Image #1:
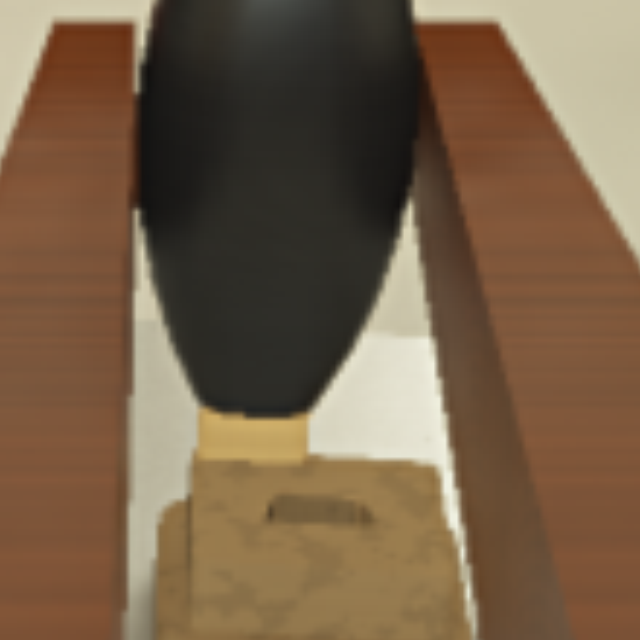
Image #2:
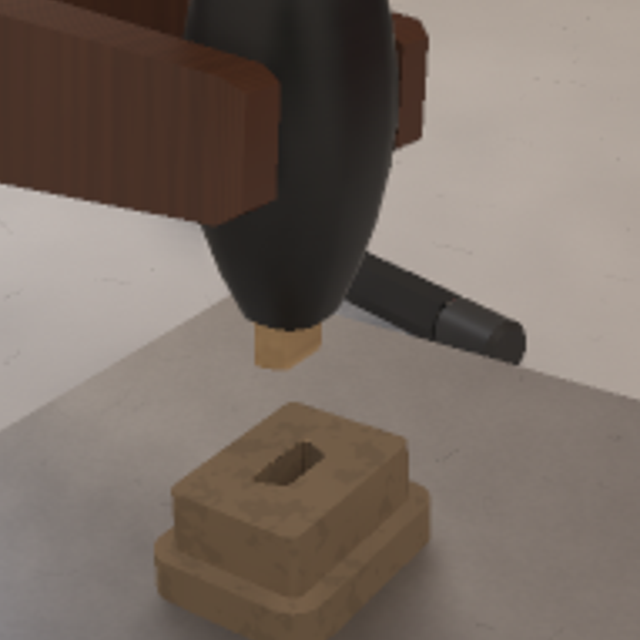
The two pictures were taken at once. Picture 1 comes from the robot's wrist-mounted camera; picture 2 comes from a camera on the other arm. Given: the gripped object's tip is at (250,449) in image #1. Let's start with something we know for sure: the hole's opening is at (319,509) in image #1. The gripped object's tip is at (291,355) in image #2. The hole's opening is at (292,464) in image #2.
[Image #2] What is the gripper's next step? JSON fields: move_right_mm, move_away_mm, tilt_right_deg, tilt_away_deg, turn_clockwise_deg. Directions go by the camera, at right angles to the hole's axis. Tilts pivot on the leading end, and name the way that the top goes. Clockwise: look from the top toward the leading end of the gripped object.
{"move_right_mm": -0.4, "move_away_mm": -7.0, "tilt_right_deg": -2, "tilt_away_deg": 1, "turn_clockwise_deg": 0}
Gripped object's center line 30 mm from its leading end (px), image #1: (280,63)
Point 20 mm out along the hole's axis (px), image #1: (345,273)
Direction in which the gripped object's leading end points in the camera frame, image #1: [-0.06, 0.93, 0.35]
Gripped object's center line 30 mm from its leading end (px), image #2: (289,53)
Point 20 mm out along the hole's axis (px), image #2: (282,264)
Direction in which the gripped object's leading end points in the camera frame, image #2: [0.00, 0.96, 0.29]
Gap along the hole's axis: 0.75 cm
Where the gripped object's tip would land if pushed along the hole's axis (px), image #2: (294,424)
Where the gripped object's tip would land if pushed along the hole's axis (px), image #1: (242,536)

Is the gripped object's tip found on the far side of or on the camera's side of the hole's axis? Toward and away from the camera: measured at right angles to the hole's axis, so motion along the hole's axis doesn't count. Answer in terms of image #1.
Camera's side
